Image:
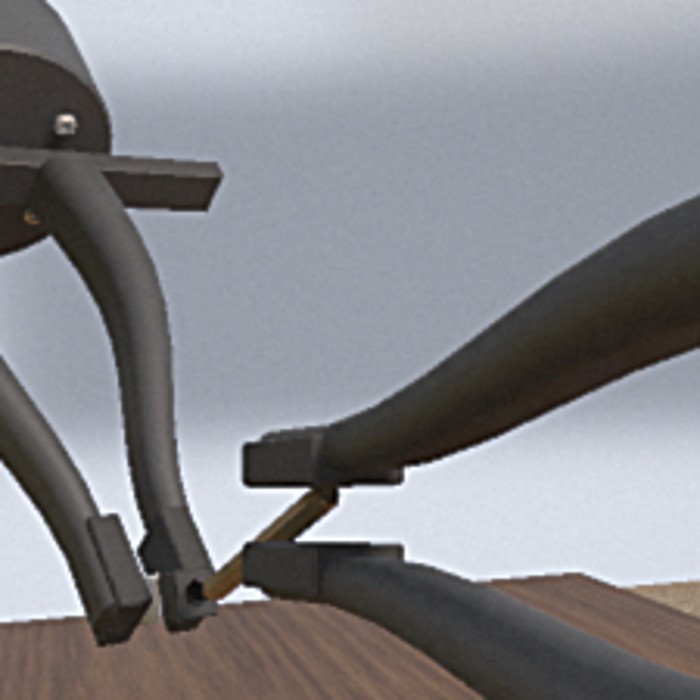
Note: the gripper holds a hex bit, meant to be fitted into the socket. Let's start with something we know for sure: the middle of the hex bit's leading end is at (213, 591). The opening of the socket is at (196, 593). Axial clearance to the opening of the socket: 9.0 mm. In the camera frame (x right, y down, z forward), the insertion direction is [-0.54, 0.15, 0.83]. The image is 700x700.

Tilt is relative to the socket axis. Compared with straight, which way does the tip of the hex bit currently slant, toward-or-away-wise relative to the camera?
Away from the camera
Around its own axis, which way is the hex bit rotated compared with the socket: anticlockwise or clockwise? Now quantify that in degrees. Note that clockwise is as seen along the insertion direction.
Unclear from this view: somewhere between 42 degrees clockwise and 10 degrees clockwise. I'd look again from closer, or from another side.
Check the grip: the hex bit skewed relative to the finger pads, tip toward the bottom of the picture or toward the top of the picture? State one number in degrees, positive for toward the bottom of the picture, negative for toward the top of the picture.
+23
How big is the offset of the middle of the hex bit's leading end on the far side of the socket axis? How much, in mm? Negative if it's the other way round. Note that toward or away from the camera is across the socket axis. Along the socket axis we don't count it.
-2
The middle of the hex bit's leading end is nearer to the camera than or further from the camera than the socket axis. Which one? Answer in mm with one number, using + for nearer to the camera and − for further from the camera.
+2
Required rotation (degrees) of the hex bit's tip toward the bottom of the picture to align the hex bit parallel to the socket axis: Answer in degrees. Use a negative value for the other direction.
-16
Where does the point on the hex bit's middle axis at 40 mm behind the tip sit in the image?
(326, 494)
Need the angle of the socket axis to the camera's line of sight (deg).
28 degrees
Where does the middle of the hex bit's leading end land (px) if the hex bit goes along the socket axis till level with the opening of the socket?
(188, 594)
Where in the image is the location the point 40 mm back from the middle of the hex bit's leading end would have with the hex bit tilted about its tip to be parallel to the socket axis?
(352, 572)
